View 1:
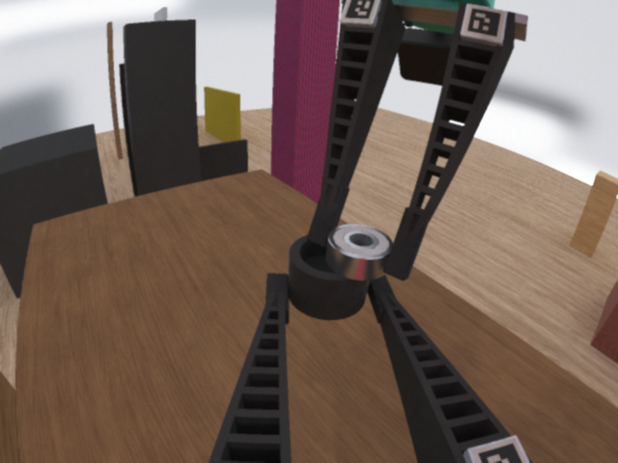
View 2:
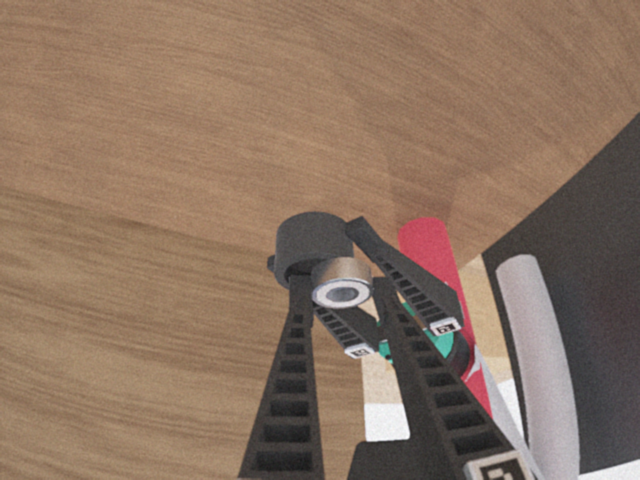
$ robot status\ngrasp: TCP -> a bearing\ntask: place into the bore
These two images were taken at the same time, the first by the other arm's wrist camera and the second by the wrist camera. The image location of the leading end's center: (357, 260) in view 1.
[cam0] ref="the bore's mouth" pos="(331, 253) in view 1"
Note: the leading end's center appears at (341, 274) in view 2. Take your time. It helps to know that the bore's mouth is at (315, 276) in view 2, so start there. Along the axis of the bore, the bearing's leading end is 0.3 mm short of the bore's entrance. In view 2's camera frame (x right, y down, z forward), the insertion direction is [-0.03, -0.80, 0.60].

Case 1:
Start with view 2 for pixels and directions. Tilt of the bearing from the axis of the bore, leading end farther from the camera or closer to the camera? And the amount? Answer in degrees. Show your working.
Leading end at (341, 274)
10 mm back along its center line: (342, 293)
If it were straight, that would be at (342, 293)
The difference has a component of 0.1 px closer to the camera
At about 1.04 px/mm, that's 0.1 / 1.04 = 0.1 mm
Its rear end leans asin(0.1 / 10) = 1° that way, so its leading end points farther from the camera
Answer: Farther, 1°
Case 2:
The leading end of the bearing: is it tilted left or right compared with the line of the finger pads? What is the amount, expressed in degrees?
0°
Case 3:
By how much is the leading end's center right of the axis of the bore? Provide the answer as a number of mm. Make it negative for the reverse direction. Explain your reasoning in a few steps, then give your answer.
Leading end at (341, 274), bore at (315, 276)
Gap along the axis ≈ 0.3 mm
Pushed straight in, it lands at (341, 274)
Its miss has a component of 26.1 px right
Scale that way ≈ 2.15 px/mm
Offset = 26.1 / 2.15 = 12.1 mm
Answer: 12.1
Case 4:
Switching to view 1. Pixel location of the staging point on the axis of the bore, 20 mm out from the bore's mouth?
(336, 213)
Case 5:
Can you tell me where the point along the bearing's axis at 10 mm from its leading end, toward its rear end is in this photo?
(361, 241)
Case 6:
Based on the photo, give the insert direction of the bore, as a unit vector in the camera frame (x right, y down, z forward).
[-0.07, 0.86, 0.50]
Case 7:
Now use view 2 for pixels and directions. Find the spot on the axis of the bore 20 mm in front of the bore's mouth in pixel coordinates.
(316, 314)
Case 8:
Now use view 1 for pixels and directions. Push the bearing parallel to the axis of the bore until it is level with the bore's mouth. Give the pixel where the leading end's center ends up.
(357, 261)
